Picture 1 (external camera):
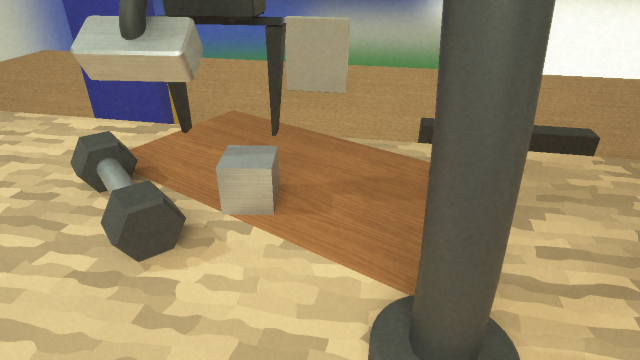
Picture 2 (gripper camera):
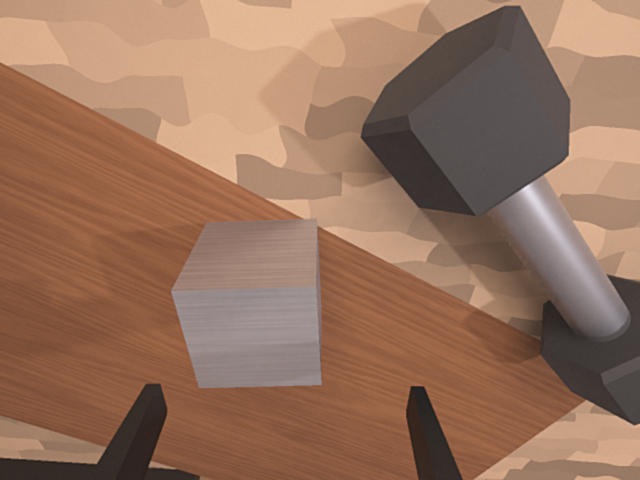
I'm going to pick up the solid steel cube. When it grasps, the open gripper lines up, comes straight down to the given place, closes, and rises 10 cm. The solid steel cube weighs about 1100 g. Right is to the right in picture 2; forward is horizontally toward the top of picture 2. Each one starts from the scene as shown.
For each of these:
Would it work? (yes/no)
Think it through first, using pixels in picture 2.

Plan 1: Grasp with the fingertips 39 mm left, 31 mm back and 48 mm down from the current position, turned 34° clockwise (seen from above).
Open fingertips: (132, 318) and (287, 388)
Their height above the table: 30 mm
Way in: clear.
The fingers overlap it by 23 mm from their tips.
They meet a corner or a slope.
That's too steep for friction to hold.
Answer: no

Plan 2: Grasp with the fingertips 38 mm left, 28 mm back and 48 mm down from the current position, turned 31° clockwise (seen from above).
Open fingertips: (132, 315) and (291, 381)
Their height above the table: 29 mm
Way in: clear.
The fingers overlap it by 23 mm from their tips.
They meet a corner or a slope.
That's too steep for friction to hold.
Answer: no
